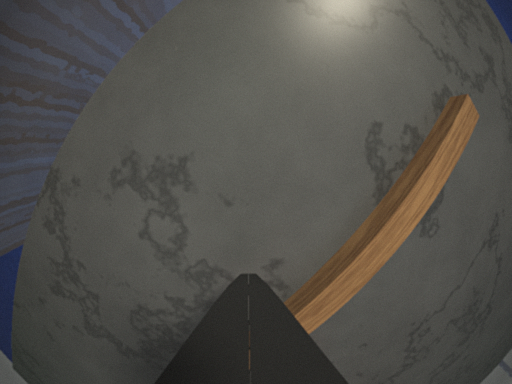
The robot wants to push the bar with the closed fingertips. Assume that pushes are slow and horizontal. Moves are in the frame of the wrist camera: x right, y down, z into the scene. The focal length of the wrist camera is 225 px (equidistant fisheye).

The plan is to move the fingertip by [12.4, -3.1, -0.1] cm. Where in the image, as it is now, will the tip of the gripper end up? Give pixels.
[423, 220]

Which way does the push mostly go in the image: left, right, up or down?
right

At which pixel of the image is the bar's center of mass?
[376, 240]

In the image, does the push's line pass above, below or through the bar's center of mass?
Through it

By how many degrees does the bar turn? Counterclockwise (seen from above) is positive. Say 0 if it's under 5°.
0

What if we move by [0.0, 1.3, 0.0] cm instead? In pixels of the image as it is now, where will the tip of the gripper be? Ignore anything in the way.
[248, 295]

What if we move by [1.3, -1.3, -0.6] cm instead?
[270, 260]
